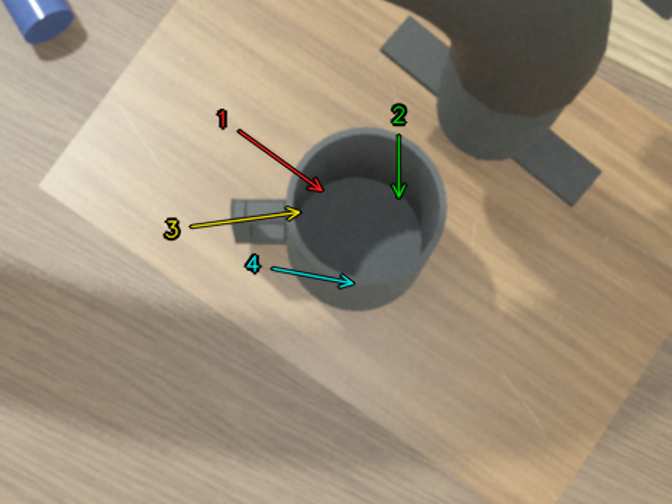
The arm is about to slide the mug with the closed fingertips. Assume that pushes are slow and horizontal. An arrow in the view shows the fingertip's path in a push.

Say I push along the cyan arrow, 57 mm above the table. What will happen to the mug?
It slides, and turns counterclockwise by about 30° (seen from above).
